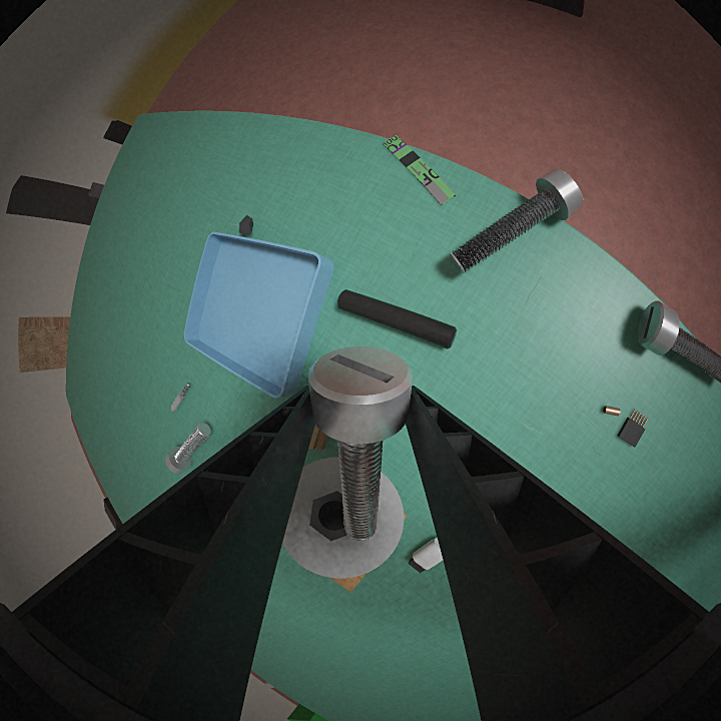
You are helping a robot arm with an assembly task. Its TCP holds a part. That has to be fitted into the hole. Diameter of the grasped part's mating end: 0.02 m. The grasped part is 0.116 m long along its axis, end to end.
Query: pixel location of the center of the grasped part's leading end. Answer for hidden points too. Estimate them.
(360, 527)

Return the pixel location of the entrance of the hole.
(334, 515)

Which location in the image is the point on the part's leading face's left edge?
(345, 527)

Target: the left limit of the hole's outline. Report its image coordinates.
(318, 514)

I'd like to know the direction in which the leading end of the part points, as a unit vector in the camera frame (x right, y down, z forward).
[0.00, 0.87, 0.49]

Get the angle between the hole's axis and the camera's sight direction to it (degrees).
8

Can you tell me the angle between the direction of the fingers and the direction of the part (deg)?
73

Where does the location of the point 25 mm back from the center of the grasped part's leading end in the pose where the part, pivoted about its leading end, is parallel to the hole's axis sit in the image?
(363, 523)

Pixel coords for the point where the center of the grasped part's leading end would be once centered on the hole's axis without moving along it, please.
(333, 513)

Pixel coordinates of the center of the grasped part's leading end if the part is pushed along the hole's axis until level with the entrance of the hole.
(359, 529)

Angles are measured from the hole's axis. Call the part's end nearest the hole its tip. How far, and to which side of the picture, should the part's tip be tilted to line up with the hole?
3° to the left

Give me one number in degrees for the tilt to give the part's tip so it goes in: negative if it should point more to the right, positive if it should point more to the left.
+3°

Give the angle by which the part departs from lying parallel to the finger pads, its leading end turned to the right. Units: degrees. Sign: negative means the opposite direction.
0

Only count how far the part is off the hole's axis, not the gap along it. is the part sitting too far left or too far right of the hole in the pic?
too far right

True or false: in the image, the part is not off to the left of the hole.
True

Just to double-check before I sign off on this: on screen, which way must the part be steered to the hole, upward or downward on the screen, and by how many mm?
Upward, 9.1 mm

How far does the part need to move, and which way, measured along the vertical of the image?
9.1 mm toward the top

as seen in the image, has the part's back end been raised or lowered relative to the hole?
it's been raised.
